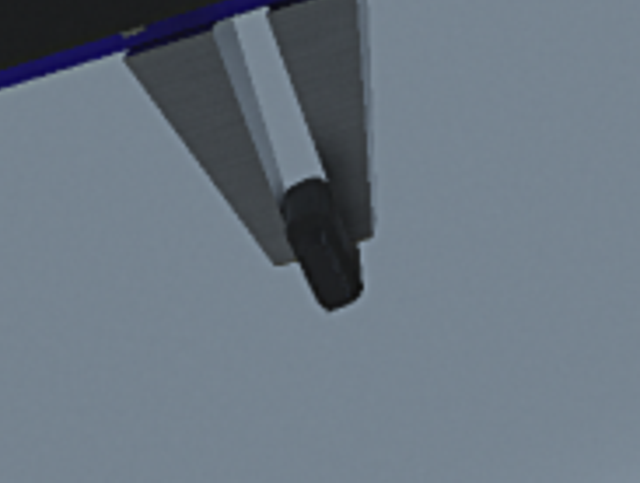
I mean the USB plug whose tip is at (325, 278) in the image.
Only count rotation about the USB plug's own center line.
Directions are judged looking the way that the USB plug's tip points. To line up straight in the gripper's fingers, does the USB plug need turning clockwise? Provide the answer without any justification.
no

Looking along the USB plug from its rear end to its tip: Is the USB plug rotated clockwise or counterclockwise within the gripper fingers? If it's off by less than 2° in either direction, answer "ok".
clockwise

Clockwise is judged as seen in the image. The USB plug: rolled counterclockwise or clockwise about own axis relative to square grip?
counterclockwise
